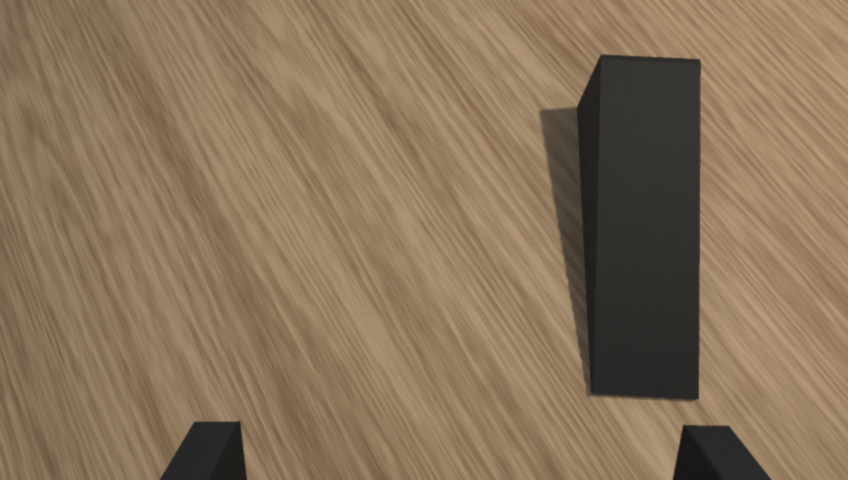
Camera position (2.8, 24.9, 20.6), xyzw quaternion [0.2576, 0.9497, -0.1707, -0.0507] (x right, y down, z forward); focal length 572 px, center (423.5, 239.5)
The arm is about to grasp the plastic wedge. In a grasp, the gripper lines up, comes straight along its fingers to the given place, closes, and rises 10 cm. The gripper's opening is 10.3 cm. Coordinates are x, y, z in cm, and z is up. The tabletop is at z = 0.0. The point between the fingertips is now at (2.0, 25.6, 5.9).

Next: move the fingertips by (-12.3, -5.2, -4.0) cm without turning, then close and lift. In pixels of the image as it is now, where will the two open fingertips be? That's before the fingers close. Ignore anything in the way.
(522, 149) and (799, 151)

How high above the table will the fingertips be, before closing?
2.0 cm

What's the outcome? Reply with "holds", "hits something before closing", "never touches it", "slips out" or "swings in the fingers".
holds

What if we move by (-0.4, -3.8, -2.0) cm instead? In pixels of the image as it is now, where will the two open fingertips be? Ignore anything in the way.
(222, 331) and (574, 334)
